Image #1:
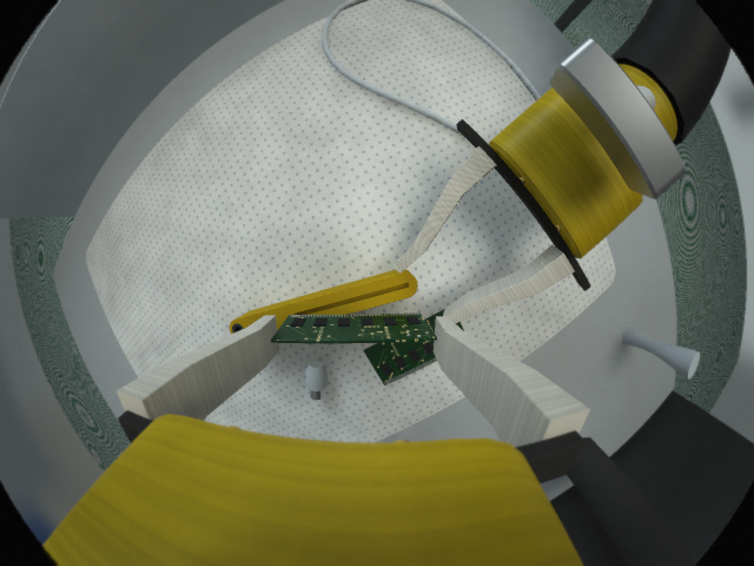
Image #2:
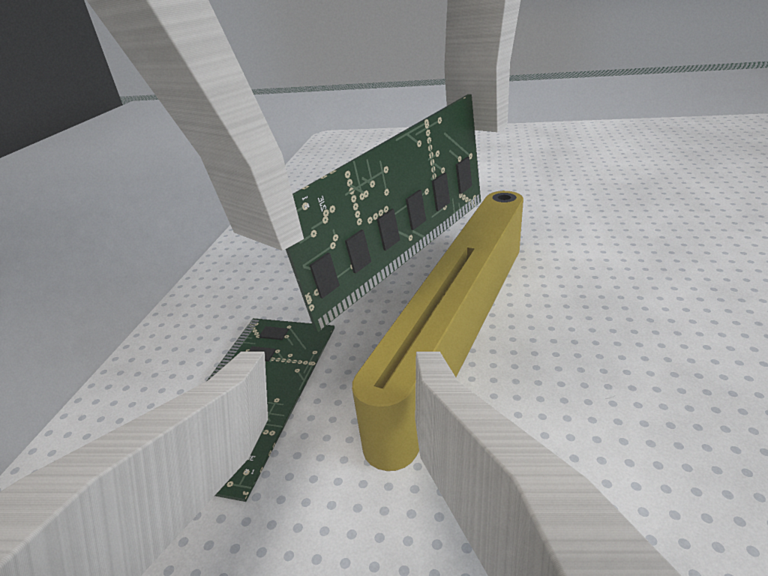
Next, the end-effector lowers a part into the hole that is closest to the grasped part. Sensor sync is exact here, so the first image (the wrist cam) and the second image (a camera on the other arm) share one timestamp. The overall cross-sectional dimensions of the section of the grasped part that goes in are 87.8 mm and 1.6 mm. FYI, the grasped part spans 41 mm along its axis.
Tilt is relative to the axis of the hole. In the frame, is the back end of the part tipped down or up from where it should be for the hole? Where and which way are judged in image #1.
down
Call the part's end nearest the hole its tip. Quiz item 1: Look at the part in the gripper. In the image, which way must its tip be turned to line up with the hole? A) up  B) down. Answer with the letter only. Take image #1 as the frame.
B
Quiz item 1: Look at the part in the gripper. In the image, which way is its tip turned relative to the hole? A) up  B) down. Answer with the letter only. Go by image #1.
A
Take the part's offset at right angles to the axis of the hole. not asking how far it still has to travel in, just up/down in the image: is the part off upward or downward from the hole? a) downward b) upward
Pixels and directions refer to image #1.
a
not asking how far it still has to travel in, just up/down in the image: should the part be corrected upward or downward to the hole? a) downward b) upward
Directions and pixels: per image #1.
b
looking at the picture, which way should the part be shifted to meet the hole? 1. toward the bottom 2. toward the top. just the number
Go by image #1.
2
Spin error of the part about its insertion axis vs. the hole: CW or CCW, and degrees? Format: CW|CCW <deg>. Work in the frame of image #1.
CW 15.8
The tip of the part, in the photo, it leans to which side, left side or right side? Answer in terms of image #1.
left
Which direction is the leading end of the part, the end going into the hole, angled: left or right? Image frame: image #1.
left
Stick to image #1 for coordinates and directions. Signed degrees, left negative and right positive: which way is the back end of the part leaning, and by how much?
+4.9°
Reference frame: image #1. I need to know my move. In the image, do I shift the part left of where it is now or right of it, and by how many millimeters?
Left of it, 5.8 mm
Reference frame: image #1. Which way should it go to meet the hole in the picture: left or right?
Left
